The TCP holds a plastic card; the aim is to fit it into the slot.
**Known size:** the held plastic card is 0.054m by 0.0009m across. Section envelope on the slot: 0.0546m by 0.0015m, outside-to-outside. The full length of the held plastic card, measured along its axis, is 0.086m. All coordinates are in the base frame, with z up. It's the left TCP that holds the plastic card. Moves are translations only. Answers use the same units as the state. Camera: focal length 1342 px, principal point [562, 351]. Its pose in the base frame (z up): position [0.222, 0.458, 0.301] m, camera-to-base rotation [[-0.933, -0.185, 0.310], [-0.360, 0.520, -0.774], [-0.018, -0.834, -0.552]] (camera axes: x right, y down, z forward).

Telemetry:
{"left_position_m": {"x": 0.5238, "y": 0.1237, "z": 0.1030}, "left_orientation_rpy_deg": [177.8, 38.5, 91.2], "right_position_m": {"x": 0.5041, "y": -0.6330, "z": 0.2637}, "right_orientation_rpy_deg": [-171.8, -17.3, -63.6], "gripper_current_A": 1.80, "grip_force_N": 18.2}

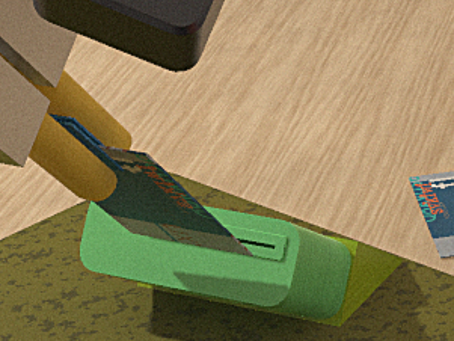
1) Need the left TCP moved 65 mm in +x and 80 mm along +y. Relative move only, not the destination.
{"x": 0.0650, "y": 0.0800, "z": 0.0000}

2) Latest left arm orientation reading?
[177.8, 38.5, 91.2]
